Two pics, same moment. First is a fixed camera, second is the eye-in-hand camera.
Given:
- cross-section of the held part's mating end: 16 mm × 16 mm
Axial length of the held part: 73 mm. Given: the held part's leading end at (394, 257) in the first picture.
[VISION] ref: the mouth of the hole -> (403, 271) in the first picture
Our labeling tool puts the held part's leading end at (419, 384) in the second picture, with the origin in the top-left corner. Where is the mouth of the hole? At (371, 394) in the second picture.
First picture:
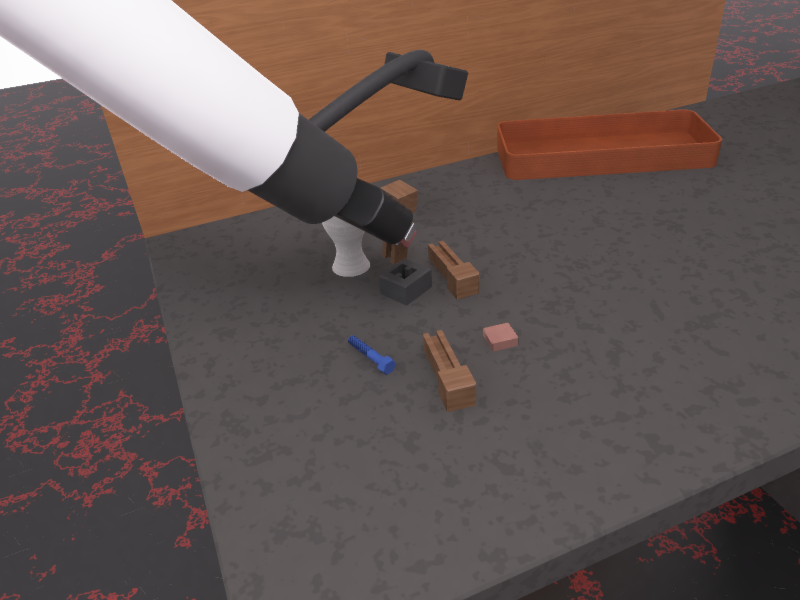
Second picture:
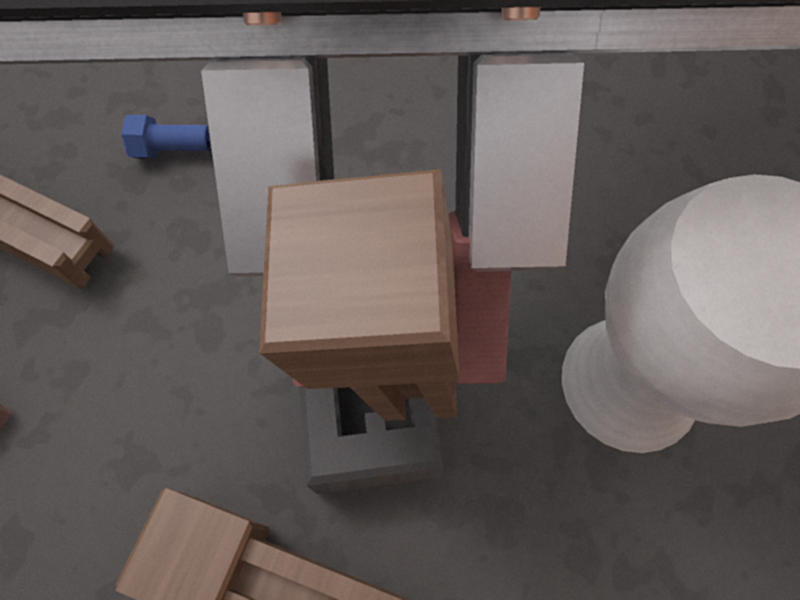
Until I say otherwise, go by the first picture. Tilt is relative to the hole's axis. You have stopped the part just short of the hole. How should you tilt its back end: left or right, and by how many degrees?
Left, 7°
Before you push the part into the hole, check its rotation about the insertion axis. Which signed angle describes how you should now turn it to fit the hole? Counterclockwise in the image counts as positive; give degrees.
+6°
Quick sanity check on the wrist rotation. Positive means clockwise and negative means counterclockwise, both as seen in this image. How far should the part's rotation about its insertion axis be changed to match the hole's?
-6°
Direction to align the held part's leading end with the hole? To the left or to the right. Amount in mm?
7.0 mm right
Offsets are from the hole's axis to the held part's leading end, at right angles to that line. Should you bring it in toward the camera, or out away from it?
In toward the camera
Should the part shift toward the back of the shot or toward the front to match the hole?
Toward the front
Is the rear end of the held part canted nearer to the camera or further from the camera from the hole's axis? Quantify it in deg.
5° nearer
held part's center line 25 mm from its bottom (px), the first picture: (396, 235)
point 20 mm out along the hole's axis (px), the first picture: (401, 252)
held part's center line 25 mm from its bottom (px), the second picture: (404, 356)
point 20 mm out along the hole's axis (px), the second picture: (367, 370)
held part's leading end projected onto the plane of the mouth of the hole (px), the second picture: (419, 394)
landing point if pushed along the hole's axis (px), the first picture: (395, 266)
